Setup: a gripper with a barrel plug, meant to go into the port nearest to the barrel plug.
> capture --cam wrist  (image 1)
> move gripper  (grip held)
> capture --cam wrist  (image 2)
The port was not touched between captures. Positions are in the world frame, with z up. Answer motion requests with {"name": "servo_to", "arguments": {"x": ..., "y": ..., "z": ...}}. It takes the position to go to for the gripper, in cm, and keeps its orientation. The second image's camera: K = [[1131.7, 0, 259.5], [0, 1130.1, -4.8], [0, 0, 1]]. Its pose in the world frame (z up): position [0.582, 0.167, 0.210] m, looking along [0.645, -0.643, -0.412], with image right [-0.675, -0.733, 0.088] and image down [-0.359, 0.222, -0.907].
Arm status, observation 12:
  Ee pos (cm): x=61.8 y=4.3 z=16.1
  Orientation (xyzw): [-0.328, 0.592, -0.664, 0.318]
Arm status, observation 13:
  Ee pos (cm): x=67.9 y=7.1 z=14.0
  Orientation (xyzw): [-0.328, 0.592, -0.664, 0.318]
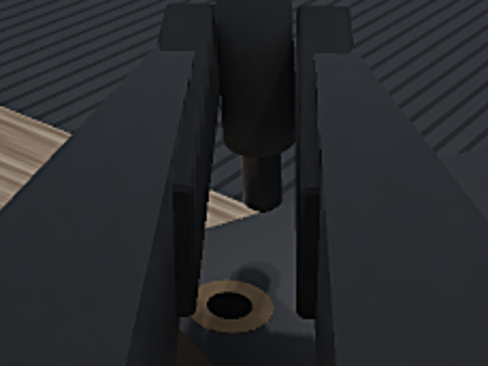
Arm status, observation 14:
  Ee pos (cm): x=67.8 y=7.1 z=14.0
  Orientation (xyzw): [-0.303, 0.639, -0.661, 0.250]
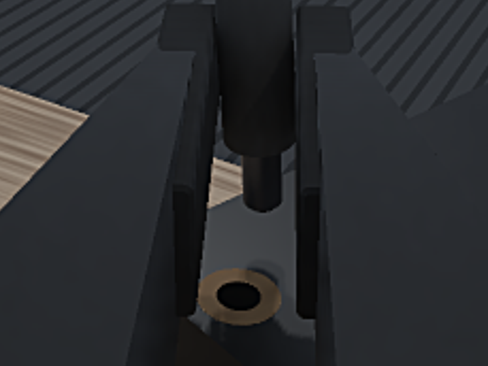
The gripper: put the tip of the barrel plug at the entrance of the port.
{"name": "servo_to", "arguments": {"x": 67.1, "y": 8.1, "z": 13.3}}
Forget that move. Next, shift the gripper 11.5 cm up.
{"name": "servo_to", "arguments": {"x": 67.8, "y": 7.1, "z": 25.5}}
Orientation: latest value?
[-0.303, 0.639, -0.661, 0.250]
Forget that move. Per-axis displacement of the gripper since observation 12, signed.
x=6.0 y=2.8 z=-2.1
